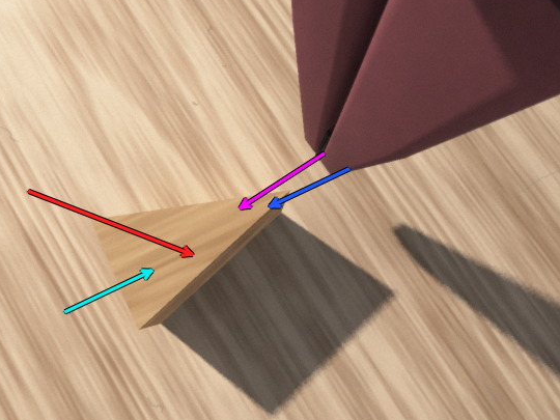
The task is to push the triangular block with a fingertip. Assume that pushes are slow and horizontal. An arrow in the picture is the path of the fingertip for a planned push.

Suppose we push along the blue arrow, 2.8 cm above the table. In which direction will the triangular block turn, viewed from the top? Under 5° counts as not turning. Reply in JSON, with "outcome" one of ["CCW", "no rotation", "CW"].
{"outcome": "no rotation"}
